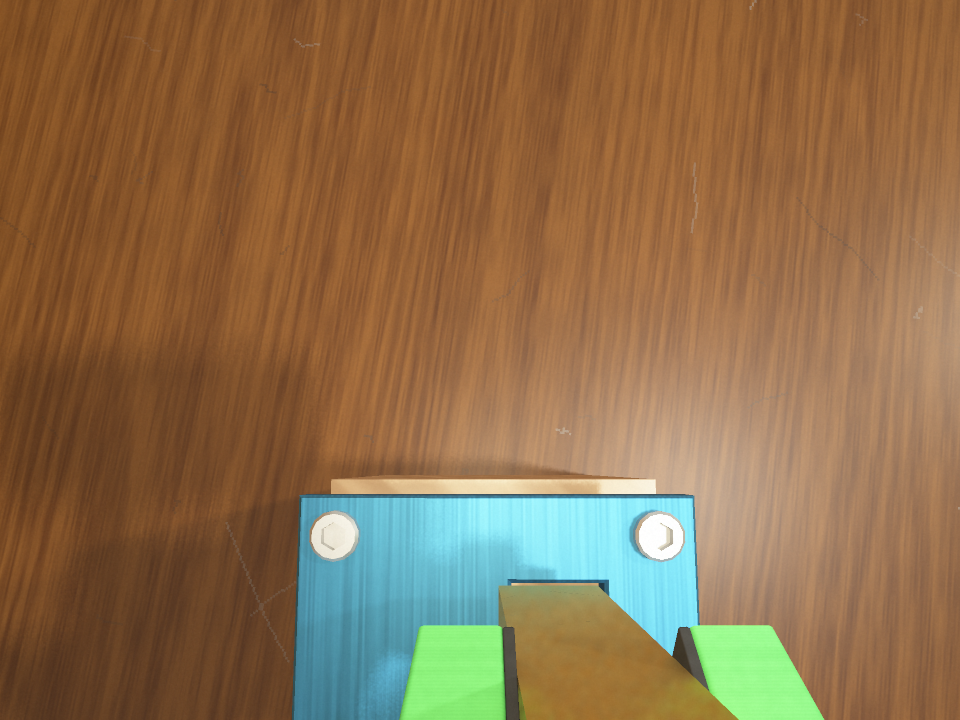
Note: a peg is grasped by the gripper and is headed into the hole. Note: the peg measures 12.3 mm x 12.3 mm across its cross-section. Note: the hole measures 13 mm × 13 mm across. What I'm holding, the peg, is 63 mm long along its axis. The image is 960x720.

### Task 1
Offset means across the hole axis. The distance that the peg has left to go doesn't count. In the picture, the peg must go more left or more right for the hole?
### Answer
More right

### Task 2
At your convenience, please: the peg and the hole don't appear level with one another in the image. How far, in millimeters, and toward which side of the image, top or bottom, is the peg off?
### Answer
Toward the top, 1.8 mm
